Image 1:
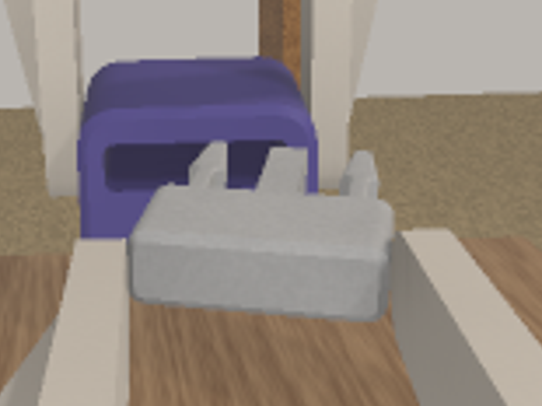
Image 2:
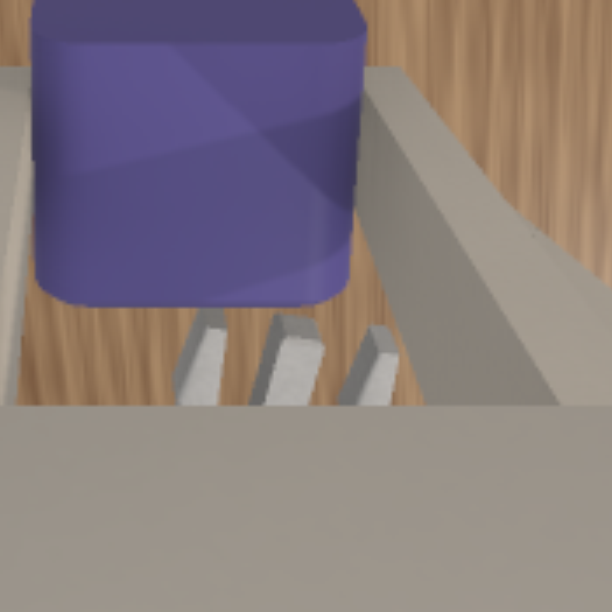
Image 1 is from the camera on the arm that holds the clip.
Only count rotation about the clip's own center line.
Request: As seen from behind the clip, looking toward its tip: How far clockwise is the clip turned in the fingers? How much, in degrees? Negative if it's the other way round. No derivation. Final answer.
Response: +2
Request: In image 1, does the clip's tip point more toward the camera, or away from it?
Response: Away
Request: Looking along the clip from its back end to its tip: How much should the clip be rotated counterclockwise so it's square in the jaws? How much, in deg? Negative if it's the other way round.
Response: +2
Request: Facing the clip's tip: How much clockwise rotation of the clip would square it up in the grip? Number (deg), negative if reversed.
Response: +2
